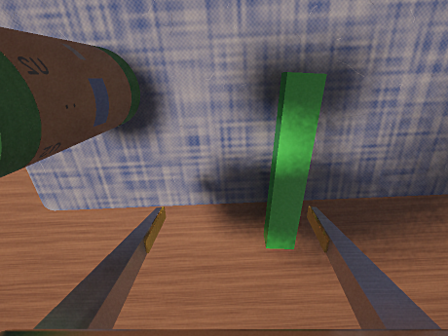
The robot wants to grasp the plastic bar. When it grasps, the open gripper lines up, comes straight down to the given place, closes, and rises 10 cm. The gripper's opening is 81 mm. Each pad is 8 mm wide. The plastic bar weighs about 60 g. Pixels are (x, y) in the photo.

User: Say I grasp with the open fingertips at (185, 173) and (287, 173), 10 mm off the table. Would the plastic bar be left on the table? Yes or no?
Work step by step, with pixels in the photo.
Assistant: Way in: a finger hits the plastic bar at (290, 173).
Answer: Yes
